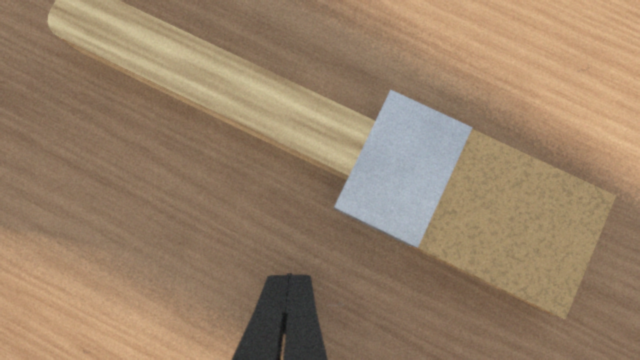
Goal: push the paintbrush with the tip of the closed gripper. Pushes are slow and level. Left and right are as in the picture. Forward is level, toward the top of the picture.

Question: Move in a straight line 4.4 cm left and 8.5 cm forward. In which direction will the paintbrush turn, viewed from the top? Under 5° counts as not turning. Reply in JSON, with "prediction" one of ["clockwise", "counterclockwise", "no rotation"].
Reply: {"prediction": "clockwise"}

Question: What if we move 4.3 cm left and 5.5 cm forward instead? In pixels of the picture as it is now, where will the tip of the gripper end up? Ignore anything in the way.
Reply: (153, 104)
